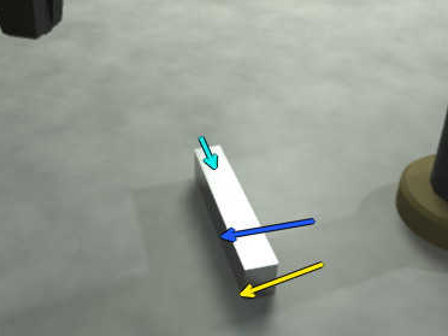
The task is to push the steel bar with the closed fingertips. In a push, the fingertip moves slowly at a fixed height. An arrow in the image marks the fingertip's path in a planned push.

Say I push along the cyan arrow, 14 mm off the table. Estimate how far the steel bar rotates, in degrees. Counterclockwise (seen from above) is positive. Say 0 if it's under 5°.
0
